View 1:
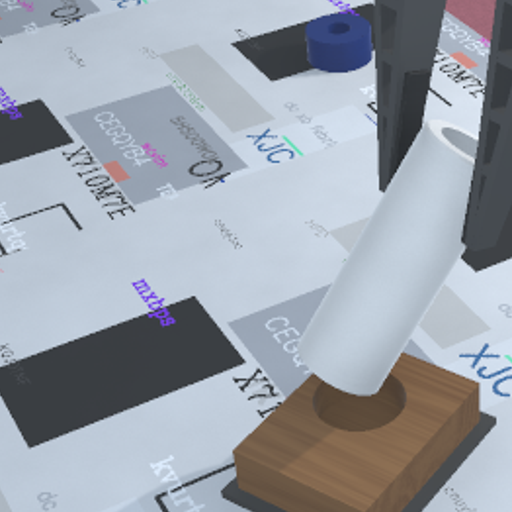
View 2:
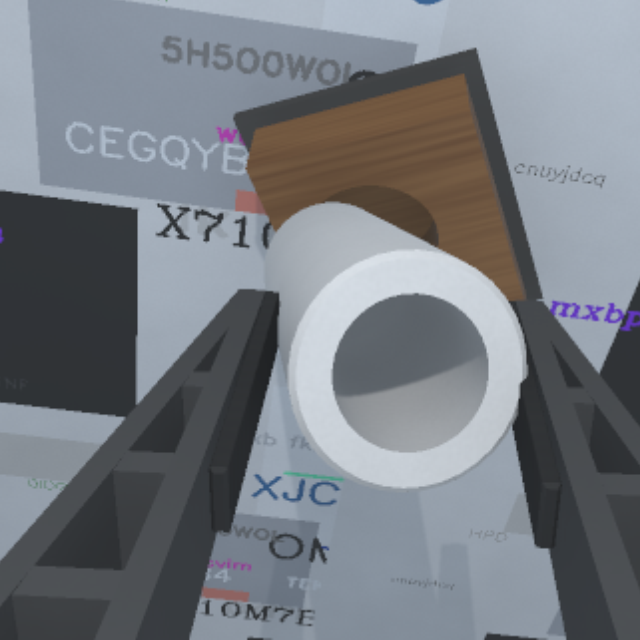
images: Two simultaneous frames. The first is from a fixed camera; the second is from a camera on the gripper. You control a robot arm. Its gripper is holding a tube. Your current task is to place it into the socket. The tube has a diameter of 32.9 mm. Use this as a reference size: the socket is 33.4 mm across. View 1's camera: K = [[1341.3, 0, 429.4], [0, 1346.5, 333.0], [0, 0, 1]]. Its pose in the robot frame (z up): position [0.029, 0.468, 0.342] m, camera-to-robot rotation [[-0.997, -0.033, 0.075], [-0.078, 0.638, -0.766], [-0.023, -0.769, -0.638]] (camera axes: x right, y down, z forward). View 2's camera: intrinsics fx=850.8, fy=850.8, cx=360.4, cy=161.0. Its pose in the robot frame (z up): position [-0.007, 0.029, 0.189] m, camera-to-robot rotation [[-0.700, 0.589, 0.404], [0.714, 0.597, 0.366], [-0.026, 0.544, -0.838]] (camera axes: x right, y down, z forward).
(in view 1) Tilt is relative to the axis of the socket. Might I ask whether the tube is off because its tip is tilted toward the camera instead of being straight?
Yes
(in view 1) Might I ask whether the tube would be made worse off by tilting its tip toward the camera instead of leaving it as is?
Yes
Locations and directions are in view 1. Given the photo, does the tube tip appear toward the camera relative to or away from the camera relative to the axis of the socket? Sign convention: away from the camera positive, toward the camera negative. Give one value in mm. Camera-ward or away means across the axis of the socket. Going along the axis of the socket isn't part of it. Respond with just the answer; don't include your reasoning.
+7.0
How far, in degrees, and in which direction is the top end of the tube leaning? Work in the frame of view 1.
32° to the right
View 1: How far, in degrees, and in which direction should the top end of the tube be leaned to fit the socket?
32° to the left
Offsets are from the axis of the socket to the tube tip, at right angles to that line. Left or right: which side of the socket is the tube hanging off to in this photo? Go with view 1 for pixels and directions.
left
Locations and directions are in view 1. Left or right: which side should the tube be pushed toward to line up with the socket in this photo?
right
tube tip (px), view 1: x=338, y=365
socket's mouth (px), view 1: x=359, y=398
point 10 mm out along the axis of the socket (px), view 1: x=357, y=377
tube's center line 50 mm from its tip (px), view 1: x=407, y=250
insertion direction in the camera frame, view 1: [0.02, 0.77, 0.64]
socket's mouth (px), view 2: x=371, y=240
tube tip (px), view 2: x=332, y=270
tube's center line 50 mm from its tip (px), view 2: x=363, y=311
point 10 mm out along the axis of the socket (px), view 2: x=371, y=266
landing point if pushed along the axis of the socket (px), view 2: x=334, y=243
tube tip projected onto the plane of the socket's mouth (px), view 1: x=340, y=387
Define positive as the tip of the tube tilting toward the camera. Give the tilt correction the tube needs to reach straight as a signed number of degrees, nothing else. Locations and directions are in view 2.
32
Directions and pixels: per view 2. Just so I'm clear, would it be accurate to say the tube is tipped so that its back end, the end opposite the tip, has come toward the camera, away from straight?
Yes
